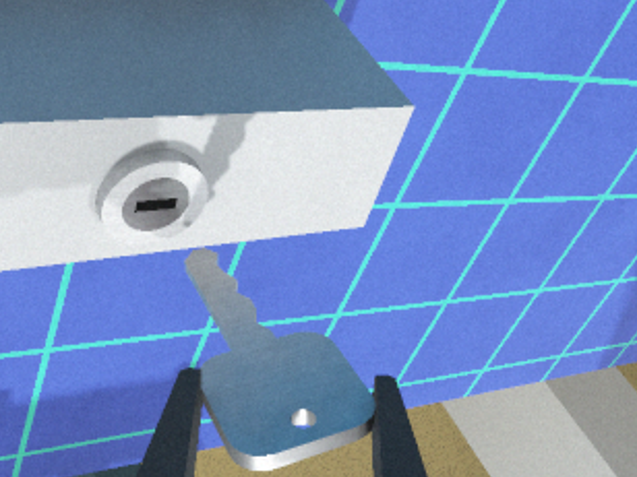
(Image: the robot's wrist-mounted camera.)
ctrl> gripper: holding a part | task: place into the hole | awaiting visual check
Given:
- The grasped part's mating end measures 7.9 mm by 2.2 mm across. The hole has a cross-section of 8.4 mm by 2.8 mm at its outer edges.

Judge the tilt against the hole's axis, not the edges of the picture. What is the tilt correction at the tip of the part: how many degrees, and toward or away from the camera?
13° toward the camera

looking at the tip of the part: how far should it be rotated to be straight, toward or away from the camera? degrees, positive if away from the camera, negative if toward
-13°

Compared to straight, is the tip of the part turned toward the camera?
No

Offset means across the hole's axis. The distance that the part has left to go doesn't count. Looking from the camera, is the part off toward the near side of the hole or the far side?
Far side

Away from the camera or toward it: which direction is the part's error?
Away from the camera.

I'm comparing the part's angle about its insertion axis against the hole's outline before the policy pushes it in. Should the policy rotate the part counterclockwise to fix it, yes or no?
No.

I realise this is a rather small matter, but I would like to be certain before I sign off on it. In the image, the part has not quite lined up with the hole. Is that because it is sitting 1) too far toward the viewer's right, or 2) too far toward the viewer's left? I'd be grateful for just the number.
1

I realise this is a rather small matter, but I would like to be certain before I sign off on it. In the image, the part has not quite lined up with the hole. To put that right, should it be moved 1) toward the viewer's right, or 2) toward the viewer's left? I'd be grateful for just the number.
2
